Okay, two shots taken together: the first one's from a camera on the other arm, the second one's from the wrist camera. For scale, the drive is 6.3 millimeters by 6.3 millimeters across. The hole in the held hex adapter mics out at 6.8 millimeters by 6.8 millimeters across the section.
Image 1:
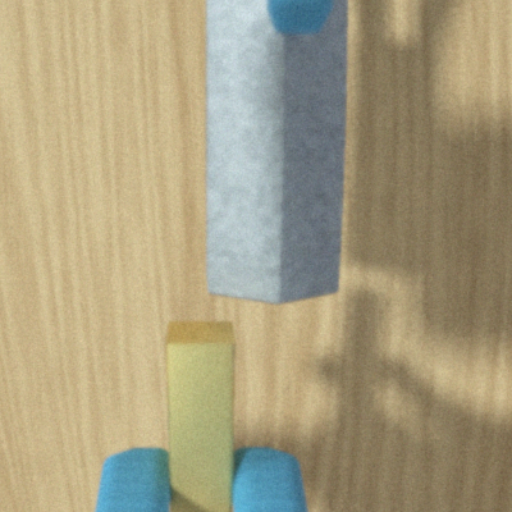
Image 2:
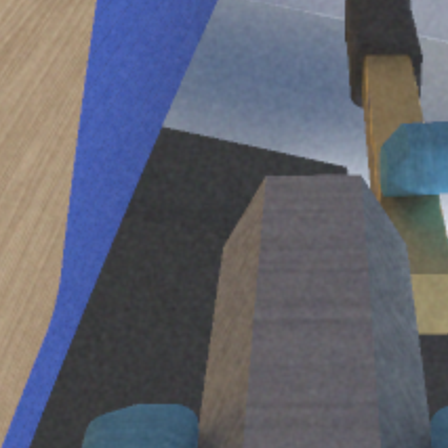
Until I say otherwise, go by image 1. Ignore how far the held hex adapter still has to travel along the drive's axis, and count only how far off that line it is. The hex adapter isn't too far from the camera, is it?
Yes, it is.

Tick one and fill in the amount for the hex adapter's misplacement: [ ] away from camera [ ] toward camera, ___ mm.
Away from camera, 9.8 mm

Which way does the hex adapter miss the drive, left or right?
right

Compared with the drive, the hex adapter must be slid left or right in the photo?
Left

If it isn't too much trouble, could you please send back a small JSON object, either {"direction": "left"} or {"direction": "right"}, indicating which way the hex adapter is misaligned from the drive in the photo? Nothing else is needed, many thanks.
{"direction": "right"}
